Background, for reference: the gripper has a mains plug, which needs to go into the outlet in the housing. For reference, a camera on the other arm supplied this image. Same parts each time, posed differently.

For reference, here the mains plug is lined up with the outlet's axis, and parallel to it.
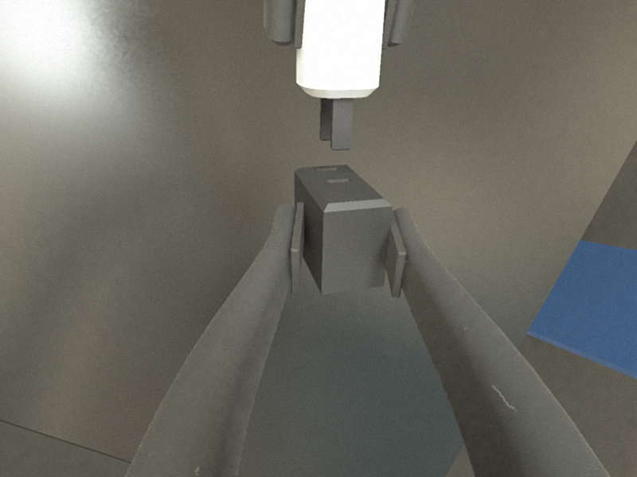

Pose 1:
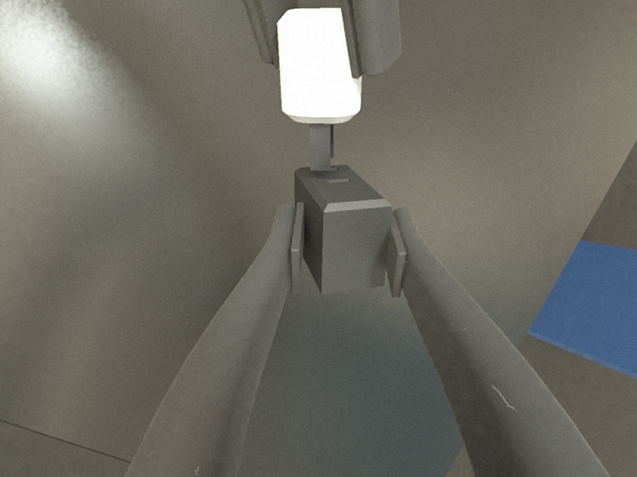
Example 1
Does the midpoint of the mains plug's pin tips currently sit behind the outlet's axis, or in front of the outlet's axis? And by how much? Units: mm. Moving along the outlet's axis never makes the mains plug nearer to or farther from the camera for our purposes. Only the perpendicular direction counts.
In front, 1 mm

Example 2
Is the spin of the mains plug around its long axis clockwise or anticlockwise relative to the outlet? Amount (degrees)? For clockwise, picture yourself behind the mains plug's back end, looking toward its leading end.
Clockwise, 22°

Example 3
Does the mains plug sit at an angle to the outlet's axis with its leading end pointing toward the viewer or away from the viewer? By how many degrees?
Away, 5°

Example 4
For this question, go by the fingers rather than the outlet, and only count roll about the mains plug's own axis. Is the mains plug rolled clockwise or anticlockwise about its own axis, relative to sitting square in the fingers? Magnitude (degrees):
Anticlockwise, 30°

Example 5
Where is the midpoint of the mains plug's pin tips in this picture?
(322, 163)

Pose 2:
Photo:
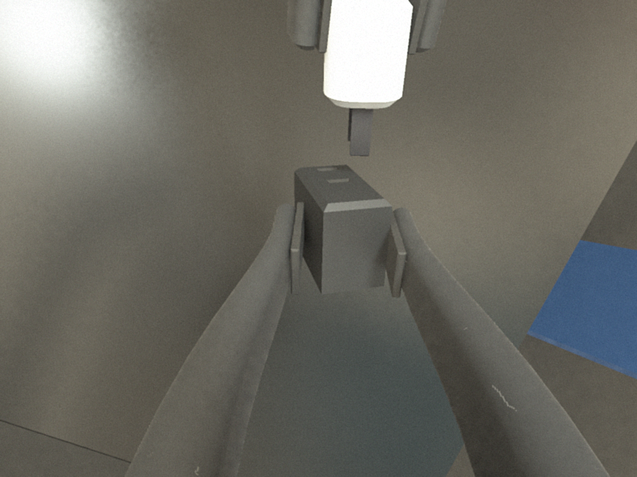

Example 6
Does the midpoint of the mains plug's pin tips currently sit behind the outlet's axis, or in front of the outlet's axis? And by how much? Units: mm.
Behind, 3 mm

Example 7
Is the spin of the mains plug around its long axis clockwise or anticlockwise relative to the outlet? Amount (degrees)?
Clockwise, 15°

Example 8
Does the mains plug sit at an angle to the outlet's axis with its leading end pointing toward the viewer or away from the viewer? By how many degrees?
Away, 8°

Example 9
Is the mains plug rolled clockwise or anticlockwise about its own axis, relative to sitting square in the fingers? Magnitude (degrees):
Clockwise, 15°

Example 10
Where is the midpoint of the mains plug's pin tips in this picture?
(357, 147)

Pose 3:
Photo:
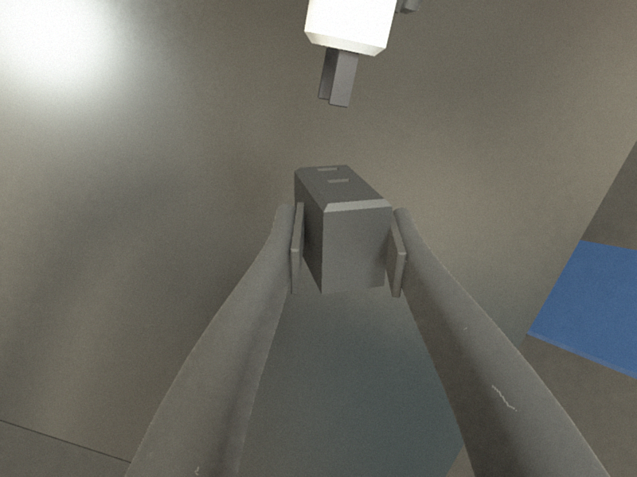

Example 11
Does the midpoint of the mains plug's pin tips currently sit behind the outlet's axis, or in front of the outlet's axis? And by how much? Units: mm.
Behind, 4 mm

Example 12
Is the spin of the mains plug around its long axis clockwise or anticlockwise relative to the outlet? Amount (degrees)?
0°

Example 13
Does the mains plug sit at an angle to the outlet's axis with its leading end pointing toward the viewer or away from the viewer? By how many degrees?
Toward, 3°

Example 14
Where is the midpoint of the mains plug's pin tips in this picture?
(332, 102)
